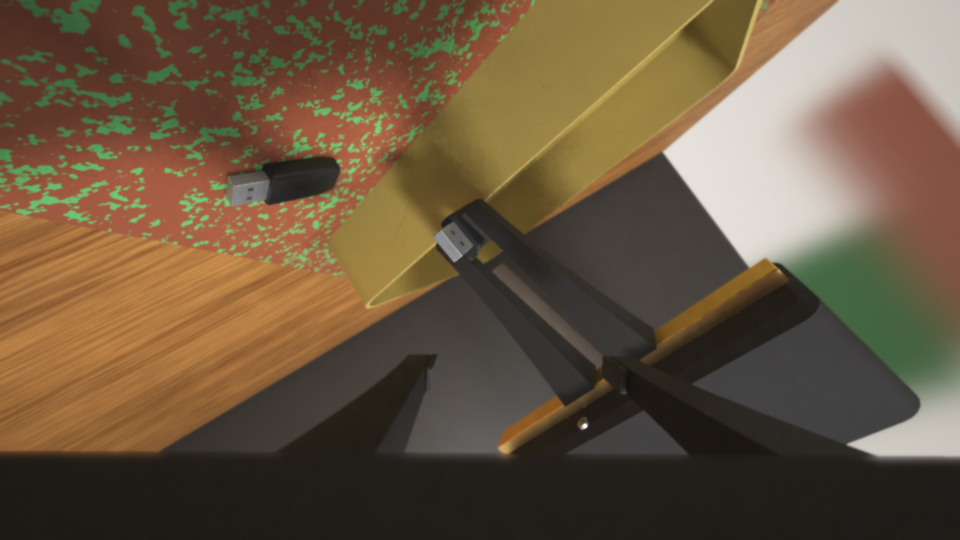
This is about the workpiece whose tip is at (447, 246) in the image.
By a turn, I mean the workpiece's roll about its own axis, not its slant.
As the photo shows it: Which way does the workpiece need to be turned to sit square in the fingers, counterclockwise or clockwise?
counterclockwise

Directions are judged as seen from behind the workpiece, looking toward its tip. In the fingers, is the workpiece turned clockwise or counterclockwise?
counterclockwise
